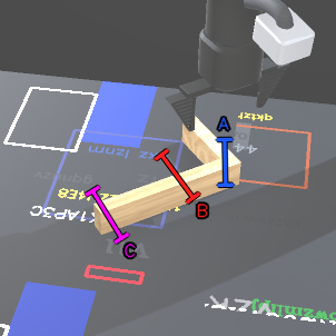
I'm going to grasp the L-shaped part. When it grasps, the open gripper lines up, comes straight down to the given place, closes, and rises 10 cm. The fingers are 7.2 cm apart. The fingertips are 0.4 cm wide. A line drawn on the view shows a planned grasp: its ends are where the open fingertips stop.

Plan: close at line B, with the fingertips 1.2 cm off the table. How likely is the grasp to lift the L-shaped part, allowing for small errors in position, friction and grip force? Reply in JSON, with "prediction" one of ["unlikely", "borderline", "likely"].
{"prediction": "likely"}
